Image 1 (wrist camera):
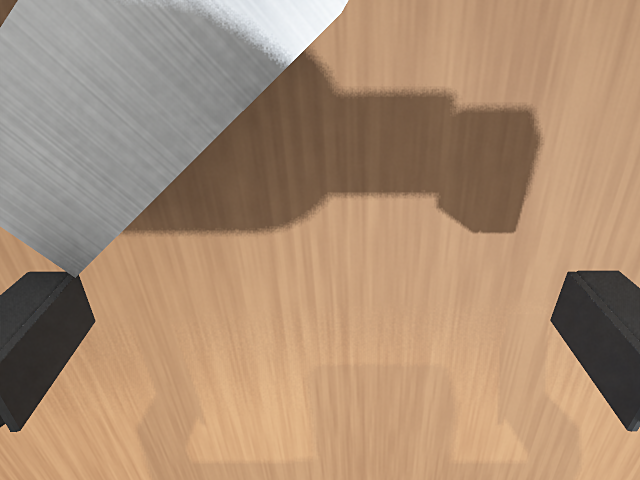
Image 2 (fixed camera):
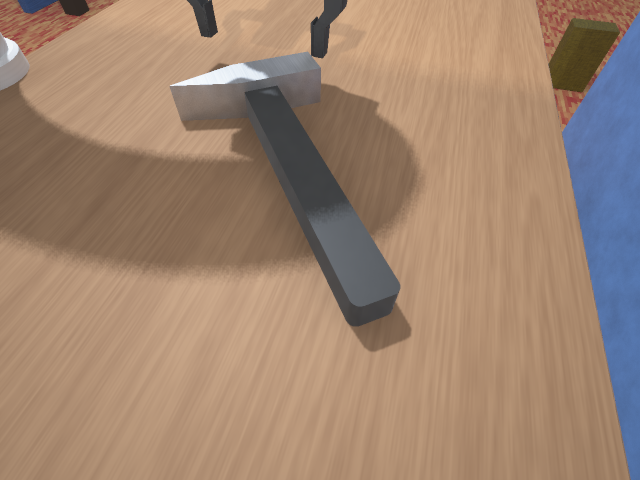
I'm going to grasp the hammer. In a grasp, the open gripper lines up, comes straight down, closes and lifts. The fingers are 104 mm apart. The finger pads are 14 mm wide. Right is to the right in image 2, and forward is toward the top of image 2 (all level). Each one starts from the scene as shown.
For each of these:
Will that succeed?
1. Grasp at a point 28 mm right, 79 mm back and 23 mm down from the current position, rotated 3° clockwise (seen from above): No.
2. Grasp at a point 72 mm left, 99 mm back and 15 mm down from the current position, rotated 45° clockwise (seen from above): No.
